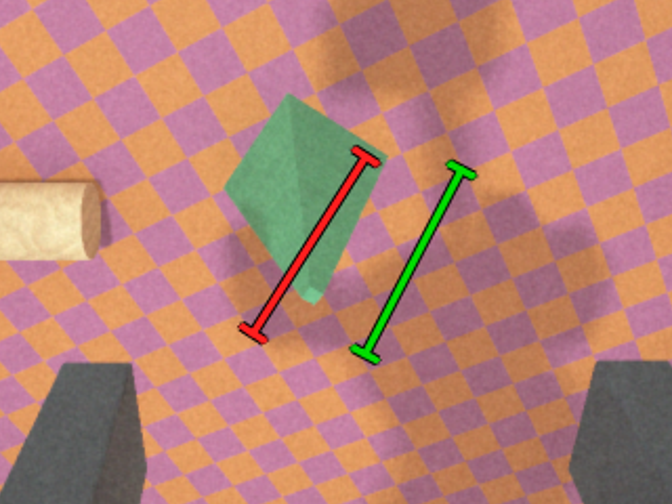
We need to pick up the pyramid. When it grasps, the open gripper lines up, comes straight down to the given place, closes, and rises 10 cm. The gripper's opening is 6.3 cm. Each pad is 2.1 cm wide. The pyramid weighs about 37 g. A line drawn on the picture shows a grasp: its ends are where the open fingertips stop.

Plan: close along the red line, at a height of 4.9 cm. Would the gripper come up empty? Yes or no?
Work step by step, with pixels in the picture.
Open fingertips: [253, 333] and [365, 156]
Way in: clear.
The fingers overlap it by 2.3 cm from their tips.
Width at the pads: 1.5 cm
Once gripped, the pads press on it about 15° from head-on.
Weight: about 37 g
Center of mass: [306, 199], 0.0 cm horizontally from the middle of where it's gripped
The pads can hold that.
Answer: No
